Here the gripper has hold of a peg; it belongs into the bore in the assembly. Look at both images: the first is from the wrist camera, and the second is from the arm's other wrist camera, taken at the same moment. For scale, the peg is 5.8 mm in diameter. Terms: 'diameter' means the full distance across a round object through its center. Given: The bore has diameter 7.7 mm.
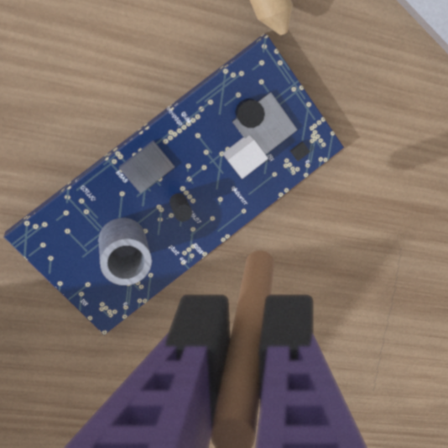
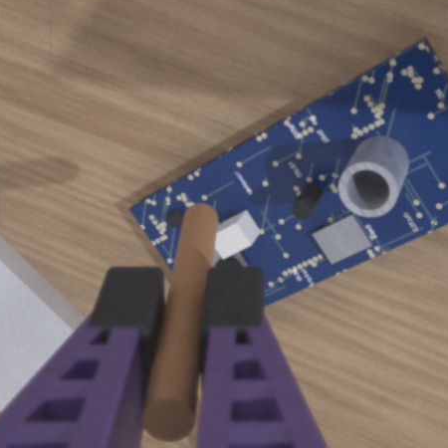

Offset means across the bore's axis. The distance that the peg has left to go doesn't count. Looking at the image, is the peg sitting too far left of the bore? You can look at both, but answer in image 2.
Yes
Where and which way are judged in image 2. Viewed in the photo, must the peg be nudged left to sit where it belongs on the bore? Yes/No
No
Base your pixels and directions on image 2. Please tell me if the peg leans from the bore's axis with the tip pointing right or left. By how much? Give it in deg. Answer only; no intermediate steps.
left, 17°
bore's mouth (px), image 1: [126, 262]
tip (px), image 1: [260, 263]
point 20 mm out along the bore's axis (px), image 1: [132, 303]
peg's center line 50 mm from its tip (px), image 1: [235, 421]
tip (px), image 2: [201, 219]
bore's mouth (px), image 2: [367, 190]
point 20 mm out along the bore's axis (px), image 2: [343, 240]
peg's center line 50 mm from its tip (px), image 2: [171, 402]
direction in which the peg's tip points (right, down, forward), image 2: [0.00, -0.35, 0.94]
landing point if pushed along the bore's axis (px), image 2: [229, 185]
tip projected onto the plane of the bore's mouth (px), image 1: [244, 238]
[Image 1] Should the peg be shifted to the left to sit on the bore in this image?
Yes
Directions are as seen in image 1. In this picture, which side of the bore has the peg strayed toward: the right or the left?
It has strayed toward the right.
